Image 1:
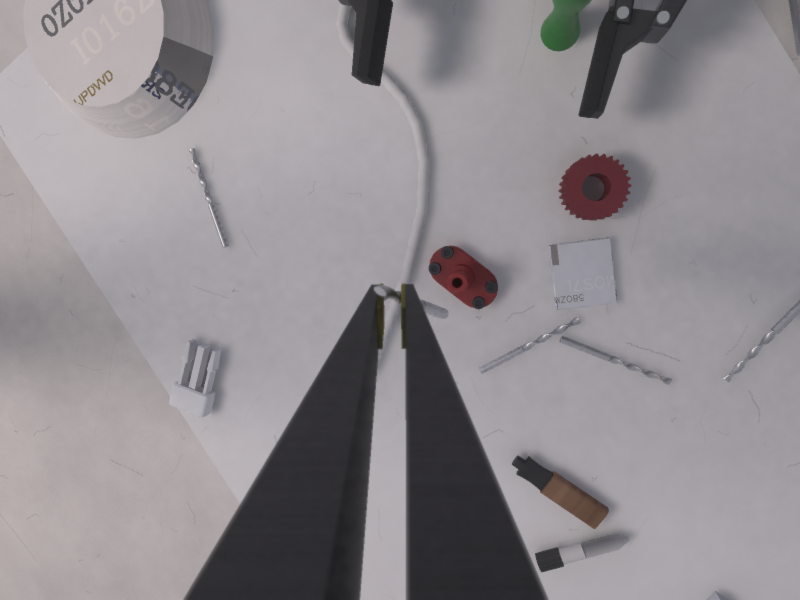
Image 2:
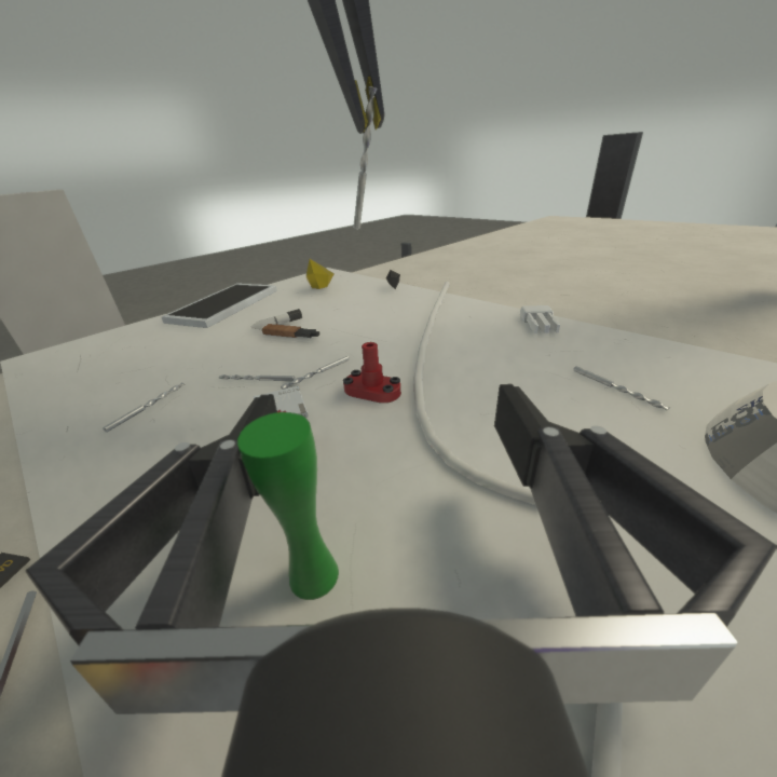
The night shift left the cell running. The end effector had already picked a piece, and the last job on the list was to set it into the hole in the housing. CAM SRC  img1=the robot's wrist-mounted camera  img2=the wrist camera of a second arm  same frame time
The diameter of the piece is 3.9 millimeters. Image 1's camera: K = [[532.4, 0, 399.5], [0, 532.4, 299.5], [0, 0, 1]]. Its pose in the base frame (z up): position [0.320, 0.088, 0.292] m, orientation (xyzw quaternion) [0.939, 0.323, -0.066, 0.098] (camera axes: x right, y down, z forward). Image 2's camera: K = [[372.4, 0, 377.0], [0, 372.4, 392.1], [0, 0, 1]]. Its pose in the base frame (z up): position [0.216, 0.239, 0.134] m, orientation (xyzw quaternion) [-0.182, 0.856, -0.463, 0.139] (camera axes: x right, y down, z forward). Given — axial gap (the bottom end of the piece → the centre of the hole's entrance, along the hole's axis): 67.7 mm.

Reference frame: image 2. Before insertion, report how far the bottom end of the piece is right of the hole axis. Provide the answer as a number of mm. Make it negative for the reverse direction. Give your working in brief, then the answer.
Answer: Leading end at (356, 227), hole at (369, 344)
Gap along the axis ≈ 67.7 mm
Pushed straight in, it lands at (367, 342)
Its miss has a component of 2.1 px left
Scale that way ≈ 1.58 px/mm
Offset = 2.1 / 1.58 = 1.3 mm
Final answer: -1.3
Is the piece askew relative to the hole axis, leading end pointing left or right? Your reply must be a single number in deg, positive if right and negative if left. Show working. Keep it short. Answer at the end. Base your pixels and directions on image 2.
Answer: Leading end at (356, 227)
50 mm back along its center line: (369, 114)
If it were straight, that would be at (346, 112)
The difference has a component of 22.8 px right
At about 2.19 px/mm, that's 22.8 / 2.19 = 10.4 mm
Its tail end leans asin(10.4 / 50) = 12° that way, so its leading end points left
Final answer: -12
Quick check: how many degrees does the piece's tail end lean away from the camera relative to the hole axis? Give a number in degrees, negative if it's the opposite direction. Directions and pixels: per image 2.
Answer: -14
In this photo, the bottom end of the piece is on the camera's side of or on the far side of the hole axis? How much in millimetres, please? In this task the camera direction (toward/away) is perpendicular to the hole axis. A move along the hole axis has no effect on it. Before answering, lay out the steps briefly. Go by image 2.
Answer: Leading end at (356, 227), hole at (369, 344)
Gap along the axis ≈ 67.7 mm
Pushed straight in, it lands at (367, 342)
Its miss has a component of 2.4 px away from the camera
Scale that way ≈ 0.67 px/mm
Offset = 2.4 / 0.67 = 3.6 mm
Final answer: far side, 3.6 mm
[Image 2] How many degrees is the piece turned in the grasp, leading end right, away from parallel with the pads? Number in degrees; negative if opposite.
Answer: -20
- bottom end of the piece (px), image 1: (443, 313)
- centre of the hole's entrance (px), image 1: (457, 282)
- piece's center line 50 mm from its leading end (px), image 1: (393, 296)
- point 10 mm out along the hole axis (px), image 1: (455, 285)
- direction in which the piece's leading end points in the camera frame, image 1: [0.35, 0.12, 0.93]
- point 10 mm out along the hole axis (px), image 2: (368, 330)
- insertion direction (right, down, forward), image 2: [0.07, 0.84, 0.53]
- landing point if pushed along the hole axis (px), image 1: (458, 290)
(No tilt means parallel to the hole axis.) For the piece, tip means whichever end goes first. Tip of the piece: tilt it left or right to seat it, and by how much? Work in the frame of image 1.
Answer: Left by 10°
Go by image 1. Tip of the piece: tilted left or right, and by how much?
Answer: Right by 10°
